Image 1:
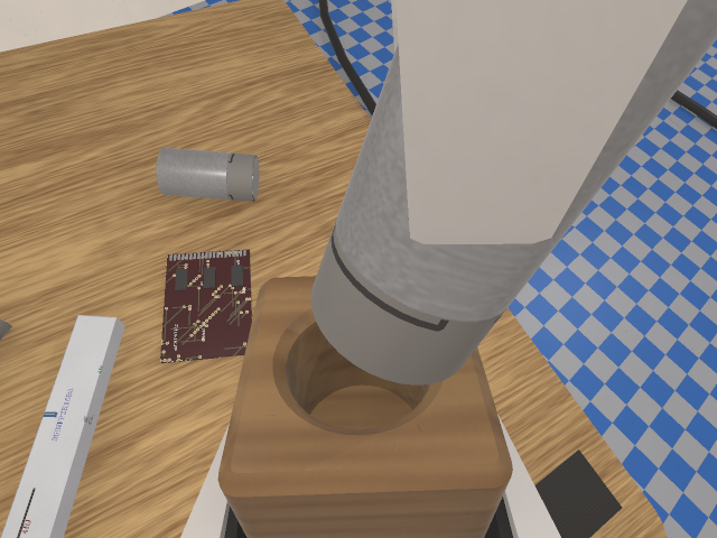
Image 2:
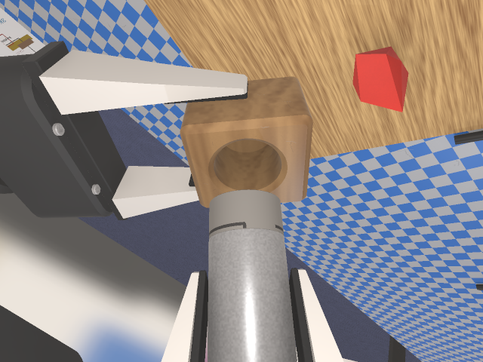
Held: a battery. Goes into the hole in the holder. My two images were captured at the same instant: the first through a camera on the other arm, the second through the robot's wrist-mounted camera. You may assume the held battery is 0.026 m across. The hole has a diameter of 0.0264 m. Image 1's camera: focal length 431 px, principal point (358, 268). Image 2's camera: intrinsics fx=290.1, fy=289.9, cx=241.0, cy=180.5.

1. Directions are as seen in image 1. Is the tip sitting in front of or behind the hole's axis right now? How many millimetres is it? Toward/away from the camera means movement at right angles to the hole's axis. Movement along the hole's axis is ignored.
1.6 mm in front
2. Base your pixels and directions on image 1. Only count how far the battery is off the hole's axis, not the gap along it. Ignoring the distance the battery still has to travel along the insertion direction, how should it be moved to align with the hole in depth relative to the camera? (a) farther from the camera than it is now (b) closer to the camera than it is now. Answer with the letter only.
a
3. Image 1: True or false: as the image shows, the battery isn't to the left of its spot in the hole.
True
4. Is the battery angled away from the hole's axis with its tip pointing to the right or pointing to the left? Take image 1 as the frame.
left
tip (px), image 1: (391, 314)
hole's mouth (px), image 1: (358, 354)
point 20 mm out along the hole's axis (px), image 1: (355, 268)
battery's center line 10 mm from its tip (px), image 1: (416, 267)
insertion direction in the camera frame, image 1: [0.03, 0.76, 0.65]
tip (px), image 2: (244, 203)
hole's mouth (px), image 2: (247, 170)
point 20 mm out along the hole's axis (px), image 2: (249, 210)
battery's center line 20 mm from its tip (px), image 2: (247, 258)
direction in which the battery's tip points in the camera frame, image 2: [-0.04, -0.89, 0.45]
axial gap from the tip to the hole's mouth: 12.0 mm
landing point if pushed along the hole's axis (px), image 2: (244, 181)
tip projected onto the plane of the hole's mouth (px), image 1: (389, 362)
